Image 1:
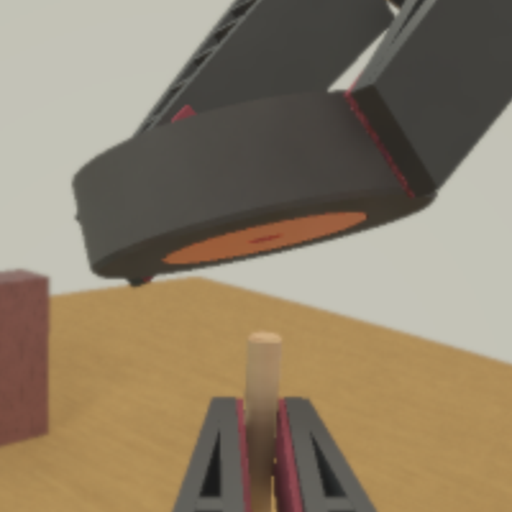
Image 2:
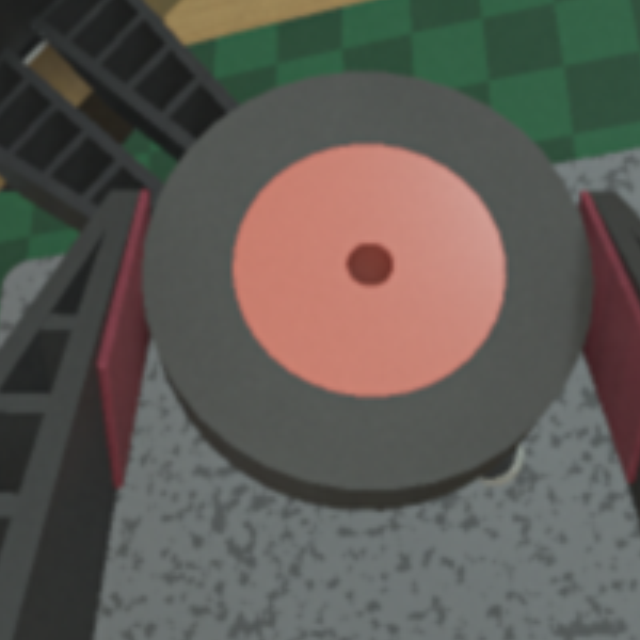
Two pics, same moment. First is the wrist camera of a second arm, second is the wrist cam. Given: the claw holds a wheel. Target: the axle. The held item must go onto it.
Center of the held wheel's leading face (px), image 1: (265, 239)
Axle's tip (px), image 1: (265, 335)
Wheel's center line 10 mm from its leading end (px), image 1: (250, 174)
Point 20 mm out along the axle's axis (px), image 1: (272, 200)
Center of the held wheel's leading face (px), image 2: (363, 307)
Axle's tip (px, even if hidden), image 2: (378, 332)
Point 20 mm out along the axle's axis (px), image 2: (329, 279)
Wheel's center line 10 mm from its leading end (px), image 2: (368, 277)
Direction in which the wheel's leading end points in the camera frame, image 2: [0.01, 0.45, 0.89]
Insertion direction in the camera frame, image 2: [0.37, 0.43, 0.82]
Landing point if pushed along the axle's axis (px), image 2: (395, 342)
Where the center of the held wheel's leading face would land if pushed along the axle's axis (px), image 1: (260, 330)
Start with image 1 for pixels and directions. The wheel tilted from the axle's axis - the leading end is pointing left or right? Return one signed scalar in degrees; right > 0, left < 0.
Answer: 16
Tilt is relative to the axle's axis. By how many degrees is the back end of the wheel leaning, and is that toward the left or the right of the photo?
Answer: 16°, toward the left.
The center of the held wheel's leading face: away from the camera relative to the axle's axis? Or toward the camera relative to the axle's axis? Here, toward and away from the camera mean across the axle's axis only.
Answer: Away
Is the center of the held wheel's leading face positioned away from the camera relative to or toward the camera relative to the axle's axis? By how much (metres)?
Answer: Away, 0.0029 m
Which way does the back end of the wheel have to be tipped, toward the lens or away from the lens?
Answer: Toward the lens
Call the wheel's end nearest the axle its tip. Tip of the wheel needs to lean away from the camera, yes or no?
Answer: Yes
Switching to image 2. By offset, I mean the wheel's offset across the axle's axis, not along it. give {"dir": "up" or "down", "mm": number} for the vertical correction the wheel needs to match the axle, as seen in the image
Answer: {"dir": "up", "mm": 1.8}
